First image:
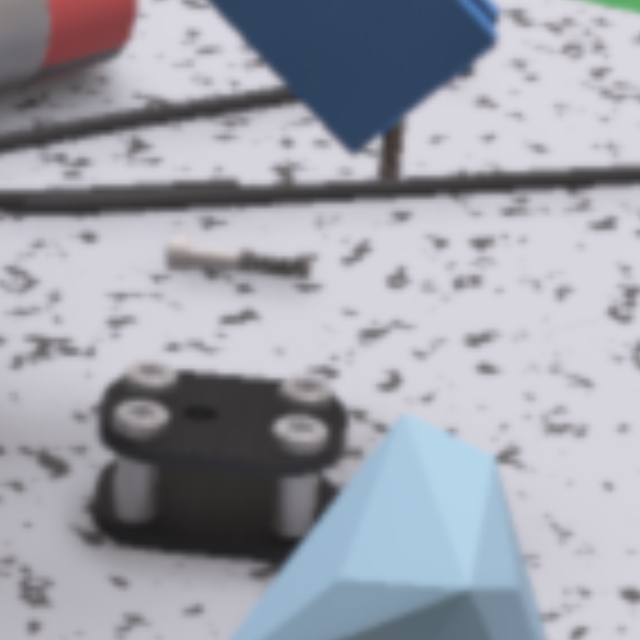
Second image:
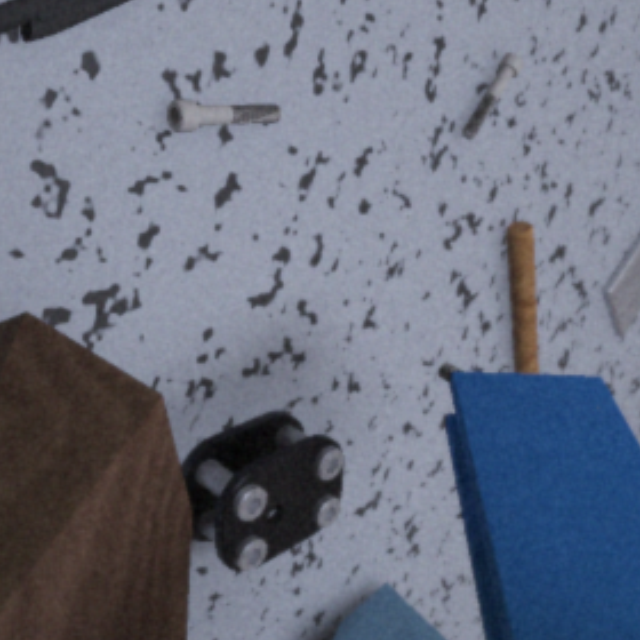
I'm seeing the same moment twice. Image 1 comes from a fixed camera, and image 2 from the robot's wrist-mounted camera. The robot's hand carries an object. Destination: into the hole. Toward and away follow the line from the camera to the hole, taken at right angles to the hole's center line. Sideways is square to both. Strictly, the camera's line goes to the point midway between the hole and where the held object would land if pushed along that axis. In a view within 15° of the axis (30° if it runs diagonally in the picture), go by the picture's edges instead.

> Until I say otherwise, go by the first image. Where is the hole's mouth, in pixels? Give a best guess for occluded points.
(200, 413)

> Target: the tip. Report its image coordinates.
(388, 176)

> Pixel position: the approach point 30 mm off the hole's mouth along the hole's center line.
(217, 187)

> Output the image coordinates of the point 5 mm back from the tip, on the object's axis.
(392, 141)

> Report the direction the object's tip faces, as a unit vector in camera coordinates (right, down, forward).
[-0.03, 0.82, 0.57]

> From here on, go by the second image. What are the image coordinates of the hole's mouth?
(276, 514)

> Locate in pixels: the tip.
(442, 369)

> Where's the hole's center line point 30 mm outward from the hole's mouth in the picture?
(397, 601)

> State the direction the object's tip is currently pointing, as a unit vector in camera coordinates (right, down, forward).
[-0.68, -0.43, 0.59]

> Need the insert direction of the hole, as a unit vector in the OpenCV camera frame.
[-0.69, -0.35, 0.64]

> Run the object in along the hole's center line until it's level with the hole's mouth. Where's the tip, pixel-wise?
(358, 331)

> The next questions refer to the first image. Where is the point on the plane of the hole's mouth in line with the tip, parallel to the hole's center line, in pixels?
(375, 317)

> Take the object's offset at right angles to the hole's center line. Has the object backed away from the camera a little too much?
Yes

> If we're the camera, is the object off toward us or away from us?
away from us

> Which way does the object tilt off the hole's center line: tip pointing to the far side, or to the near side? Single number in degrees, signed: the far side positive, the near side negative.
+6
